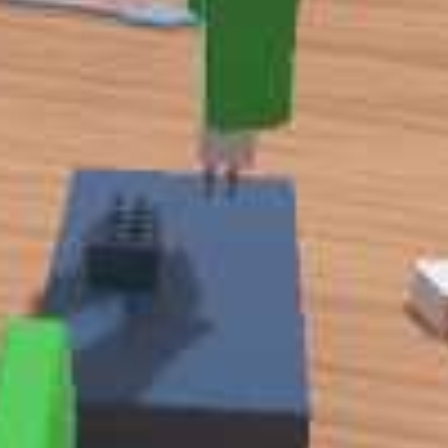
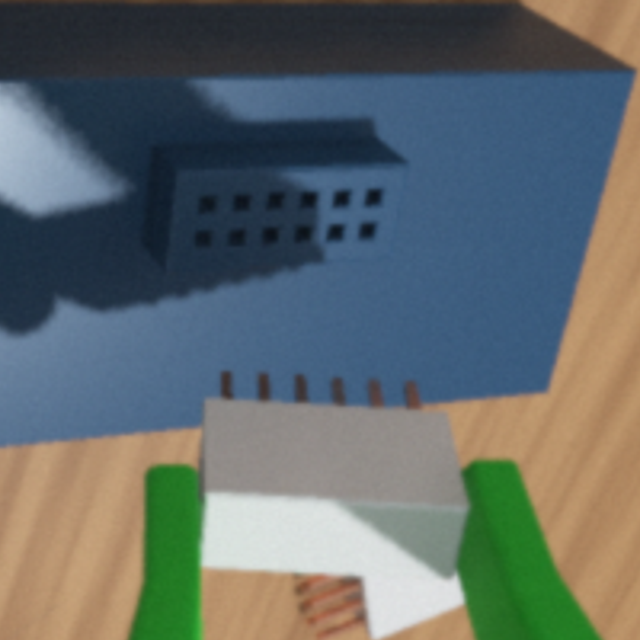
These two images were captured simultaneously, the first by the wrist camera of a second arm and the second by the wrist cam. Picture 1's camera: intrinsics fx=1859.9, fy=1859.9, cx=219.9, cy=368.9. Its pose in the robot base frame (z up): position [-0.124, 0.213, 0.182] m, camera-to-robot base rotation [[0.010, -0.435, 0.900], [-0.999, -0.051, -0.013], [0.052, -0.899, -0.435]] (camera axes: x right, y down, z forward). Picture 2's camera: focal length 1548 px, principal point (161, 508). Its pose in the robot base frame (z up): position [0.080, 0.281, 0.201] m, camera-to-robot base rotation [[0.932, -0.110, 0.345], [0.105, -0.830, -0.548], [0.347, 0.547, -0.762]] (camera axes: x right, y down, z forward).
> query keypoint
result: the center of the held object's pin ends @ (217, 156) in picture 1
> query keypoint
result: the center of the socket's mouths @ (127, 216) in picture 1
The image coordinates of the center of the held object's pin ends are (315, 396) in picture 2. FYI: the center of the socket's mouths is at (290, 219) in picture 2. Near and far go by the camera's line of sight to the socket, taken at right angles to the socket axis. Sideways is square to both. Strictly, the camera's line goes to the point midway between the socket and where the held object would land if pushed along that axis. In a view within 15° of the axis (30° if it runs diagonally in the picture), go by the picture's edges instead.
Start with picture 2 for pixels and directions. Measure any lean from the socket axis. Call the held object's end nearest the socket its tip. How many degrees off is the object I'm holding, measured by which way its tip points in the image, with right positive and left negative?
17°
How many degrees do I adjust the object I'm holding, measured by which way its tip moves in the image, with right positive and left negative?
-17°
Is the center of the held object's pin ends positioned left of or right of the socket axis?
Left
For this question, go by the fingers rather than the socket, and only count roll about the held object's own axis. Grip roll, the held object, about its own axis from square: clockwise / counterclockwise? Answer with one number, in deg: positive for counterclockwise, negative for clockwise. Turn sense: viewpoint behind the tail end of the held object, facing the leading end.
-5
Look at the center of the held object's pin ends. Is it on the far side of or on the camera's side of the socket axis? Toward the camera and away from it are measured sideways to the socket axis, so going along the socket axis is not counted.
Far side
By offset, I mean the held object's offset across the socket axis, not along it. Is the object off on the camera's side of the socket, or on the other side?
the other side
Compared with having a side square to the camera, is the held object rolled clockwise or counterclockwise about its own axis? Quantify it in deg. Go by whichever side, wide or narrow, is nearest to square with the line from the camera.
Clockwise, 12 degrees
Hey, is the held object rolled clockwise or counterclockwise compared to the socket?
Counterclockwise
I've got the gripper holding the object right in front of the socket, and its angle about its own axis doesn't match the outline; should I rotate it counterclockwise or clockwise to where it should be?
Rotate it 3° clockwise.
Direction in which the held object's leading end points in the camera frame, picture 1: [-0.11, 0.68, 0.73]
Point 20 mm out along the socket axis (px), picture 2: (385, 313)
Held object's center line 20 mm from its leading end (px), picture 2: (330, 524)
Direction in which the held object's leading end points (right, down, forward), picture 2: [0.02, -0.61, 0.79]
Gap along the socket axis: 11 mm
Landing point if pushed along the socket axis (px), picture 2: (271, 344)
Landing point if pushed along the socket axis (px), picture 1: (214, 220)
